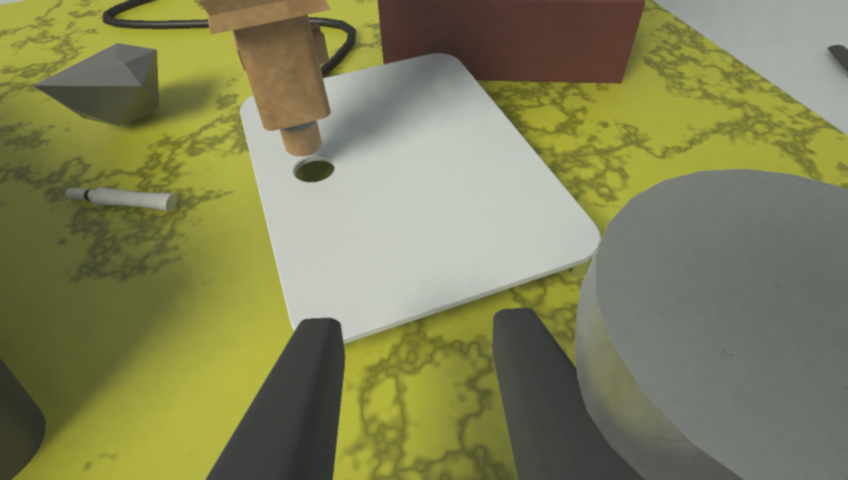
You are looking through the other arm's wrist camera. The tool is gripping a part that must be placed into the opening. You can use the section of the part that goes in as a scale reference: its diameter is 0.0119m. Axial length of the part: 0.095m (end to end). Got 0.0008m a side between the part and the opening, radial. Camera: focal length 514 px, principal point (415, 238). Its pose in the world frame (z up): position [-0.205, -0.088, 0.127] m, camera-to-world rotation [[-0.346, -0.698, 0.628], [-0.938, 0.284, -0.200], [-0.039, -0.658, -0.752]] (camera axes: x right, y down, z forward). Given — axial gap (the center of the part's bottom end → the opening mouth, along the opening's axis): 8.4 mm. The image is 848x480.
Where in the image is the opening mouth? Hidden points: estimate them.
(314, 167)
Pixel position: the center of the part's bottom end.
(303, 145)
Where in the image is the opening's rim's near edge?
(317, 180)
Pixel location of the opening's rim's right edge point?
(334, 163)
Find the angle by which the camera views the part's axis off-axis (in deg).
55
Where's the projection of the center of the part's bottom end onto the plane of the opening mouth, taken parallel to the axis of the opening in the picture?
(308, 165)
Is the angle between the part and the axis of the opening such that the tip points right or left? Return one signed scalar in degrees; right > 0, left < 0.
1
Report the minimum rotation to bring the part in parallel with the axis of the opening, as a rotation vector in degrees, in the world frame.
[1, -2, 0]
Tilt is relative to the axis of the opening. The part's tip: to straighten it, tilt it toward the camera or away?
Away, by 2°.
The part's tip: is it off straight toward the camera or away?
Toward, by 2°.
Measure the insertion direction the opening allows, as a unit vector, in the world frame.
[0.00, 0.00, -1.00]
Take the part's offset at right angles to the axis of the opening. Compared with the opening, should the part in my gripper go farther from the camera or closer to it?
It should go closer to the camera.
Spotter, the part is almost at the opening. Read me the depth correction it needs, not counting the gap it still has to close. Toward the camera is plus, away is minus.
+2 mm
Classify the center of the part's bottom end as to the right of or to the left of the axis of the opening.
Left
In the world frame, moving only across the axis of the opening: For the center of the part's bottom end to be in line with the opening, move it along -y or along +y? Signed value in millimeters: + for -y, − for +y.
1
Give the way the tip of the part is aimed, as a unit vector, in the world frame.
[-0.04, -0.01, -1.00]
